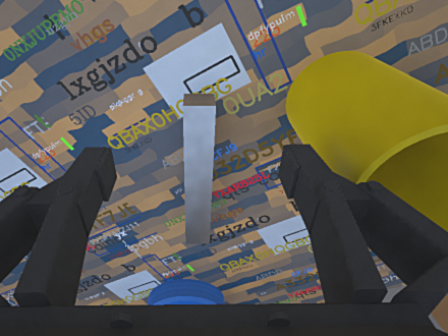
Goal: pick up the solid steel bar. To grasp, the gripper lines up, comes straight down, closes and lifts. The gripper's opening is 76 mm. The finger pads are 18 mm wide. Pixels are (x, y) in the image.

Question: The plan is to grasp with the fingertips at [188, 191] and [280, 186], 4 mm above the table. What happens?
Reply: A finger hits the solid steel bar on the way in.
